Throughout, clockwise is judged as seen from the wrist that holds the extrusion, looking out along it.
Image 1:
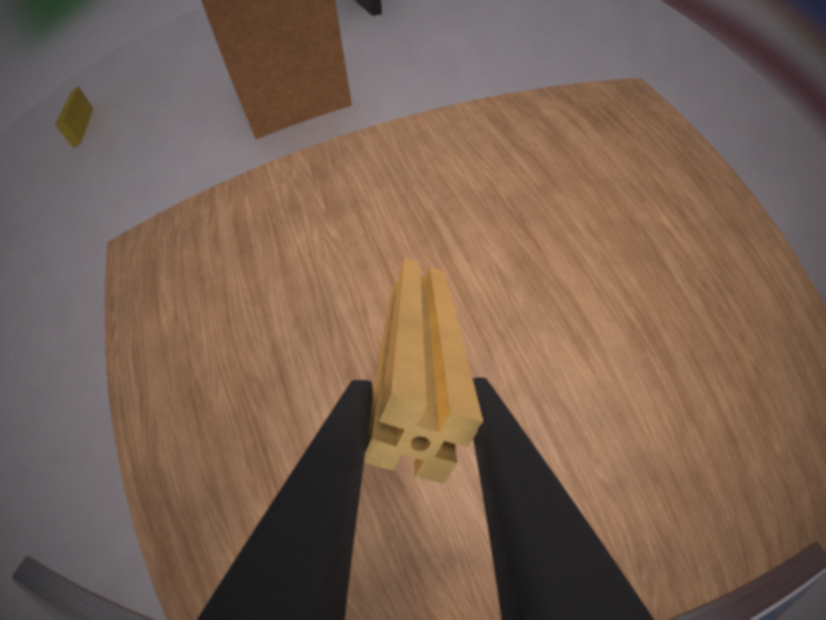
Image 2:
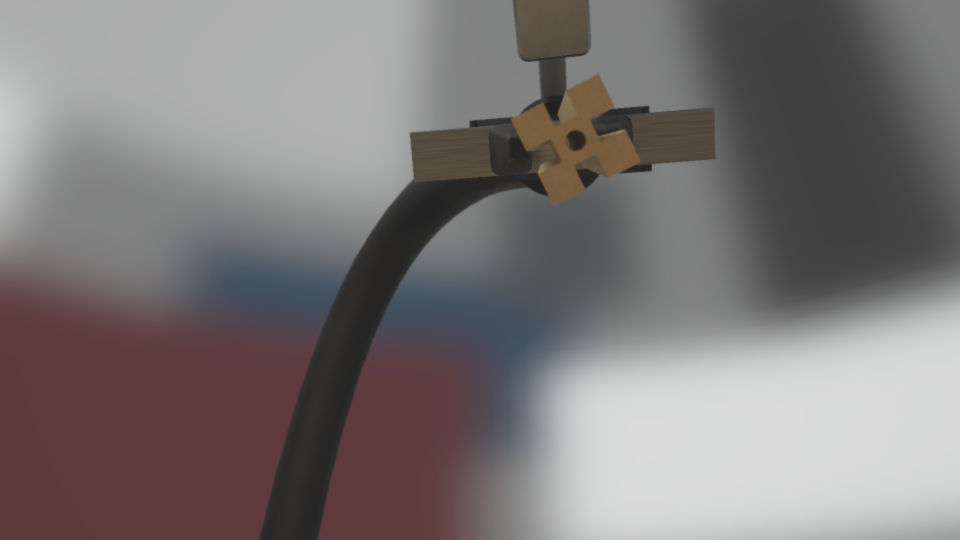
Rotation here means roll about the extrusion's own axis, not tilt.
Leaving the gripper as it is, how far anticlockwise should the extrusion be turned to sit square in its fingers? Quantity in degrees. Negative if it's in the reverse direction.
22
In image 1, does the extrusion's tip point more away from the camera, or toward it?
Away
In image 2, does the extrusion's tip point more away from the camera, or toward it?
Toward
